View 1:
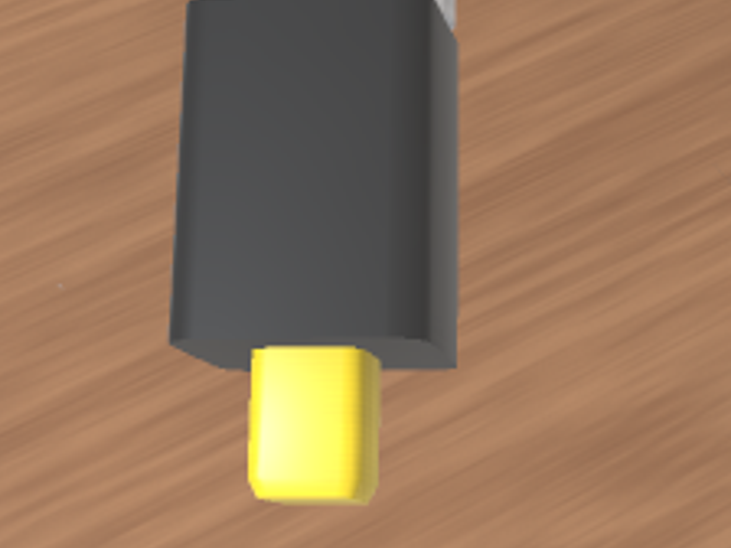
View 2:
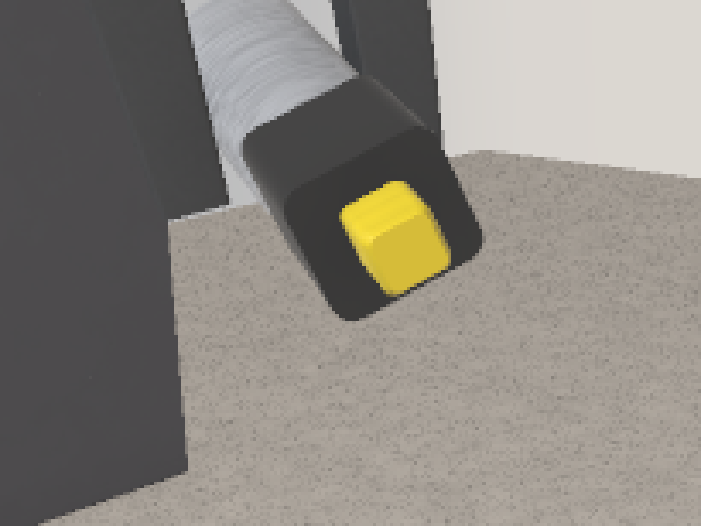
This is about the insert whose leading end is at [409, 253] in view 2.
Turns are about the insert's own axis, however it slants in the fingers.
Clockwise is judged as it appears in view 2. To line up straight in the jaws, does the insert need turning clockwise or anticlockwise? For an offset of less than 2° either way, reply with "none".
Clockwise
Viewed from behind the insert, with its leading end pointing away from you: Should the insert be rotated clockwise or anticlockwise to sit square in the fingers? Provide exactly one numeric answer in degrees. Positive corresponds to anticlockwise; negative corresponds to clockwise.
14
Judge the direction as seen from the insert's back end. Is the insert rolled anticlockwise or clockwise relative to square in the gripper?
Clockwise
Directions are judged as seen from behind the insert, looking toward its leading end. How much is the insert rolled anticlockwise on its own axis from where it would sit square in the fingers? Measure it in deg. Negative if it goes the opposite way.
-14
